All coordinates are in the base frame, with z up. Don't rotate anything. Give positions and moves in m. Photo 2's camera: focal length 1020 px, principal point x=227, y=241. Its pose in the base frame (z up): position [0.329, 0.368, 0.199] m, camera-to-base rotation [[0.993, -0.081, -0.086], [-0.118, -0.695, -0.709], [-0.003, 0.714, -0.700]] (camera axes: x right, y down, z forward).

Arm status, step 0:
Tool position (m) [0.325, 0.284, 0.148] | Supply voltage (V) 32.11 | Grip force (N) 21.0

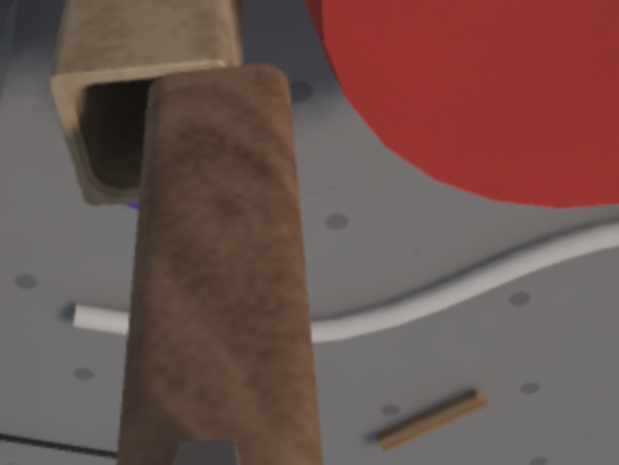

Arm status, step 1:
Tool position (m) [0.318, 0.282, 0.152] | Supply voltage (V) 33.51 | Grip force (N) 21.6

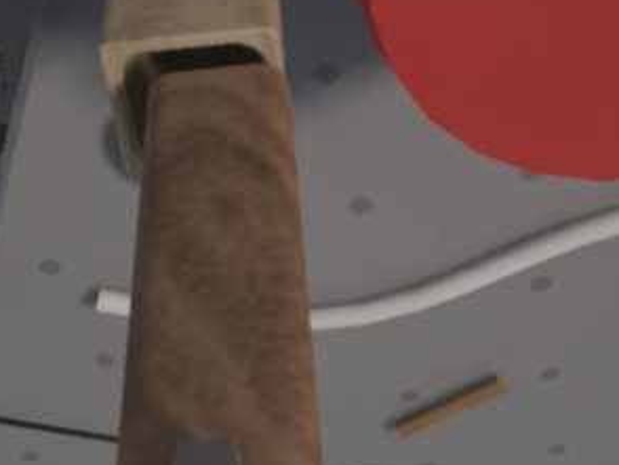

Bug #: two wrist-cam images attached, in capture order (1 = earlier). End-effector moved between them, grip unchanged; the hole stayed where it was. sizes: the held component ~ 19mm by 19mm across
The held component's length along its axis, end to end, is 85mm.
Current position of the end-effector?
[0.318, 0.282, 0.152]

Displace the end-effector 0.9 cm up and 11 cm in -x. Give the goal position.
[0.208, 0.282, 0.161]

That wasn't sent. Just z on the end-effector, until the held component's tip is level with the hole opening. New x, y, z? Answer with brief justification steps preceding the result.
Now at [0.318, 0.282, 0.152]
Move by [0.000, 0.000, -0.004]
x: 0.318 + 0.000 = 0.318
y: 0.282 + 0.000 = 0.282
z: 0.152 - 0.004 = 0.148
Answer: [0.318, 0.282, 0.148]
